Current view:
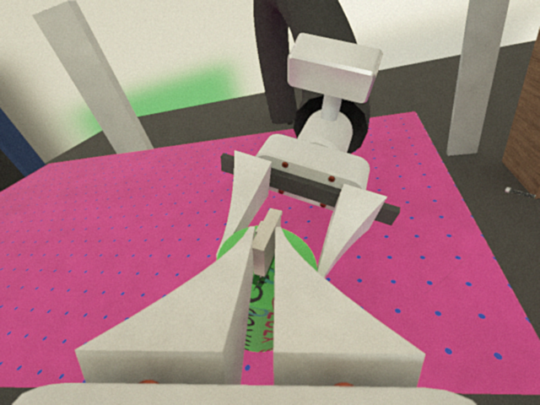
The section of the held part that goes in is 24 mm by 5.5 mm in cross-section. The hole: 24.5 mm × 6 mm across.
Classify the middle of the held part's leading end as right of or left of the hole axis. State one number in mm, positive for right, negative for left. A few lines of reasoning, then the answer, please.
Leading end at (268, 255), hole at (265, 265)
Gap along the axis ≈ 5.6 mm
Pushed straight in, it lands at (266, 262)
Its miss has a component of 0.9 px right
Scale that way ≈ 2.0 px/mm
Offset = 0.9 / 2.0 = 0.4 mm
=> 0.4
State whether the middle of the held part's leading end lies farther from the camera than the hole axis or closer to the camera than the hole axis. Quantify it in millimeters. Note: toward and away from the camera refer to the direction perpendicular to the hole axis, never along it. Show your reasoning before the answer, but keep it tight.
Leading end at (268, 255), hole at (265, 265)
Gap along the axis ≈ 5.6 mm
Pushed straight in, it lands at (266, 262)
Its miss has a component of 2.9 px farther from the camera
Scale that way ≈ 1.65 px/mm
Offset = 2.9 / 1.65 = 1.8 mm
=> Farther, 1.8 mm
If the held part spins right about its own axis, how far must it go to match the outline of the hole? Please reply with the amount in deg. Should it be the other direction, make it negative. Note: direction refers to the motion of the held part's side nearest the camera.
-1
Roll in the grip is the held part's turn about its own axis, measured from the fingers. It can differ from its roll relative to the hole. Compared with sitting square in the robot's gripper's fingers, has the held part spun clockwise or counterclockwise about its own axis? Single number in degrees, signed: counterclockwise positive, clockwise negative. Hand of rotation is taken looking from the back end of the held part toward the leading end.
-18
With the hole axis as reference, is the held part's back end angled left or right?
Left
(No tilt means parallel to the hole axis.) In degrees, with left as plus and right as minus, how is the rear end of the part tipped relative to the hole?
+8°
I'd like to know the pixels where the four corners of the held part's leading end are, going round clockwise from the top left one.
(270, 237), (280, 239), (264, 277), (253, 273)
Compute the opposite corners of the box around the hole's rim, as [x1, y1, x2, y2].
[249, 246, 278, 287]
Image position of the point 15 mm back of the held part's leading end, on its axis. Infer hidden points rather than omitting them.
(267, 234)
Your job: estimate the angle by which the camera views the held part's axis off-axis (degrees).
39°
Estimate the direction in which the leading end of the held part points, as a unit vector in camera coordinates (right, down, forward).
[0.01, 0.77, 0.64]
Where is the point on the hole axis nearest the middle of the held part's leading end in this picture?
(266, 258)
